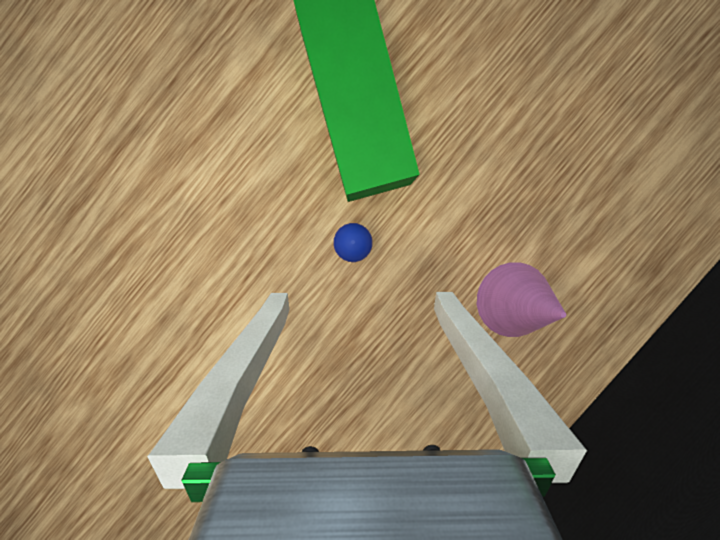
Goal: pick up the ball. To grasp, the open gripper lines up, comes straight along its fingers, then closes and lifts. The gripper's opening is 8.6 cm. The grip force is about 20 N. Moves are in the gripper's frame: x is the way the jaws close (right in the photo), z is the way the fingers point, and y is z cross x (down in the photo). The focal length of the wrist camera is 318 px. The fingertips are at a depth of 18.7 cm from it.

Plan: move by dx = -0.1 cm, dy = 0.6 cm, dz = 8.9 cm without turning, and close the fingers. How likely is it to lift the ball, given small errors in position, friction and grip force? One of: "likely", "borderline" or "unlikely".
likely
